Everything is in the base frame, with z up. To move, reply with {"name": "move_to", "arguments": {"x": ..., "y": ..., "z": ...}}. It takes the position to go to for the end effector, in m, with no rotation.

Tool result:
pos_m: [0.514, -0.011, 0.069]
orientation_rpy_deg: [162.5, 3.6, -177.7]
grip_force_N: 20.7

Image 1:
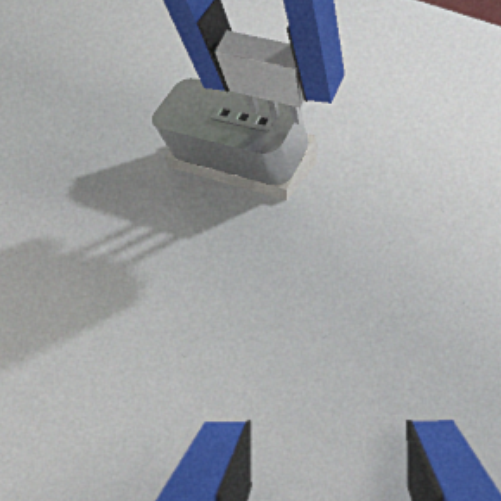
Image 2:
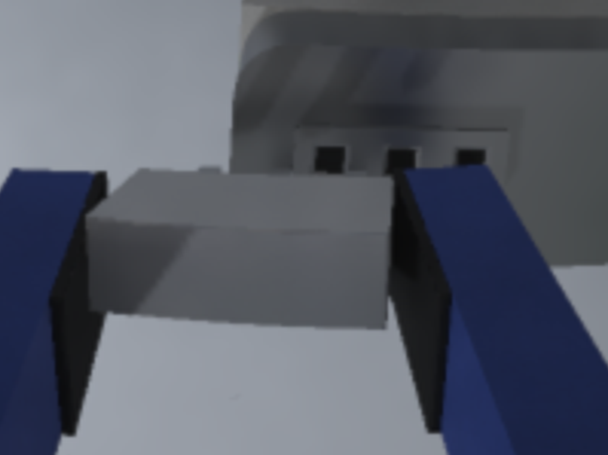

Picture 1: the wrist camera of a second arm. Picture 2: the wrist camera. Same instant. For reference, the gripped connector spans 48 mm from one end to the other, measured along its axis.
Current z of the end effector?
0.069
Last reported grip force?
20.7 N
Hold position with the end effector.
{"name": "move_to", "arguments": {"x": 0.514, "y": -0.011, "z": 0.069}}
